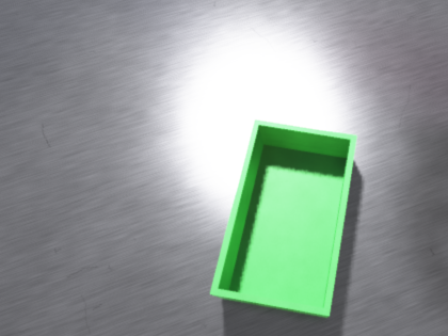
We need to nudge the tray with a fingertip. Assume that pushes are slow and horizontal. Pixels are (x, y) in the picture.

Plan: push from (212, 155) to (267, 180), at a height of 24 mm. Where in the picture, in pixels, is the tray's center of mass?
(290, 218)

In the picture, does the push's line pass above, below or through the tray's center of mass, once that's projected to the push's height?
Above it

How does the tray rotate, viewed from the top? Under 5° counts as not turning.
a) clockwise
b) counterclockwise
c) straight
a
